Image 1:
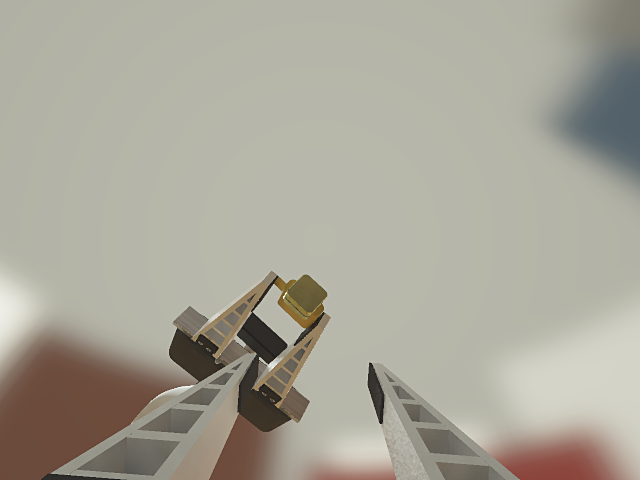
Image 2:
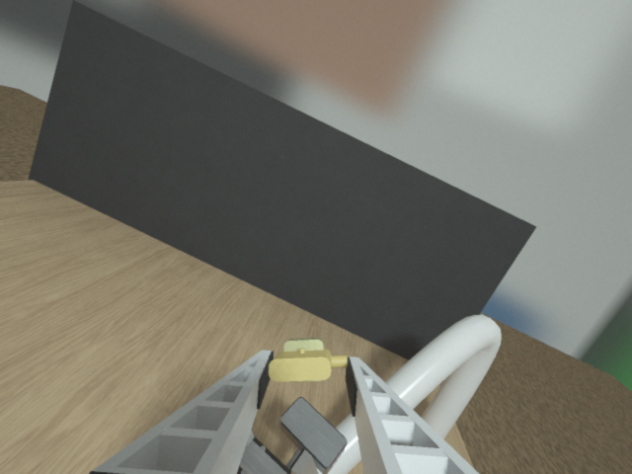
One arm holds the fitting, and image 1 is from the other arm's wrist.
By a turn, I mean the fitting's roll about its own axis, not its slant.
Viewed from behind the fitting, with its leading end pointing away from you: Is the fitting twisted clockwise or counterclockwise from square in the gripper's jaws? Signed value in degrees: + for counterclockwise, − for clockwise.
7
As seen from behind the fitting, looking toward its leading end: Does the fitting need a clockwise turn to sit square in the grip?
Yes
